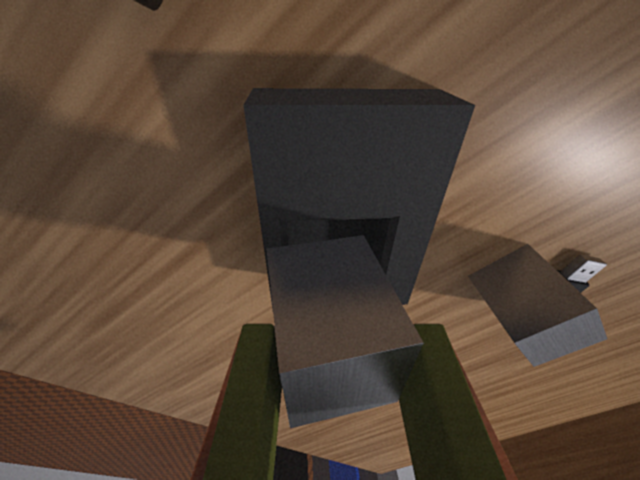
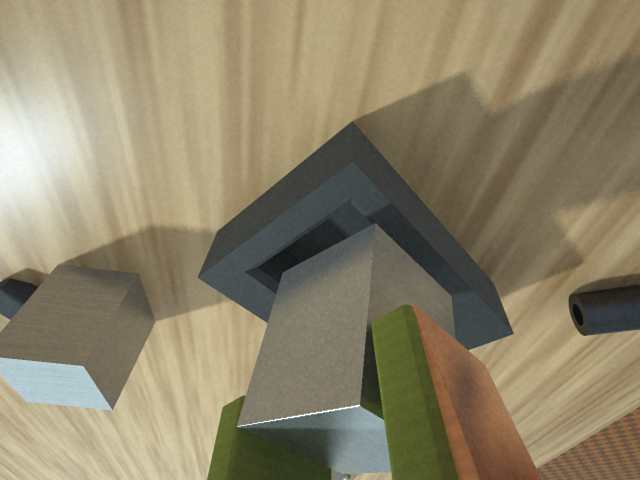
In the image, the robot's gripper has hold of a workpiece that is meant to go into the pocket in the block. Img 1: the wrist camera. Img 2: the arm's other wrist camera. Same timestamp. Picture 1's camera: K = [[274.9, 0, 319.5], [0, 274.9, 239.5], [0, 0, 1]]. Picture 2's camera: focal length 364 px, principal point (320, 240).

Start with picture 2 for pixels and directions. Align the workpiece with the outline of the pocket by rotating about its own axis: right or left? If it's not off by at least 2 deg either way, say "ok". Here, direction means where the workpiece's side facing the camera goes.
ok

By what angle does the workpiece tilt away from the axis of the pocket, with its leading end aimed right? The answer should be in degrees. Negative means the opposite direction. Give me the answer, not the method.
6

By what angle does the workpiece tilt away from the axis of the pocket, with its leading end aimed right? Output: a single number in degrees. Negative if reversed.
6

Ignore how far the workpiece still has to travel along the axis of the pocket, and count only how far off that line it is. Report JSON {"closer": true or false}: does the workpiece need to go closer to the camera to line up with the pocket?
{"closer": false}

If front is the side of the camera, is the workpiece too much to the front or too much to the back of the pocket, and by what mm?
Too much to the front, 5 mm.

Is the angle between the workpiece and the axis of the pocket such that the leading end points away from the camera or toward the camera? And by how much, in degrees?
Toward, 5 deg

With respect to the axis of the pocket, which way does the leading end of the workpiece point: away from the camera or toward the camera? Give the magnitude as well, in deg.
Toward, 5 deg

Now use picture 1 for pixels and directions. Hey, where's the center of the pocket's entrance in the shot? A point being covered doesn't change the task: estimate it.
(337, 262)

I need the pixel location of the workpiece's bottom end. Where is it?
(316, 276)

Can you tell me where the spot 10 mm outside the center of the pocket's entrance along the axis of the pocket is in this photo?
(341, 285)

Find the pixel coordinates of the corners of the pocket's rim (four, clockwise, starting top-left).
(286, 225), (392, 221), (376, 291), (291, 296)

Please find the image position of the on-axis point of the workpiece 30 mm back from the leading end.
(343, 369)

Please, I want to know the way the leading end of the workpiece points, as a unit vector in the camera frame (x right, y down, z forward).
[-0.21, -0.61, 0.76]

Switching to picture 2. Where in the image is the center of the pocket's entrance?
(342, 279)

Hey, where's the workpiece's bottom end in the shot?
(365, 283)

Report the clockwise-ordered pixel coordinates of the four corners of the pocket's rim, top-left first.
(255, 272), (350, 208), (429, 285), (336, 330)

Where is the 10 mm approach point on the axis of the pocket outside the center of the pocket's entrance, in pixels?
(341, 310)

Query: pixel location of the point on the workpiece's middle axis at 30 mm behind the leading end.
(351, 418)

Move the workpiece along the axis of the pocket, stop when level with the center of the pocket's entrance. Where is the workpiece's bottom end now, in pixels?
(364, 266)

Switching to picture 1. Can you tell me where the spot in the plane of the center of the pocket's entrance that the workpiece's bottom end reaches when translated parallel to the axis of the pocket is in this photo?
(315, 263)
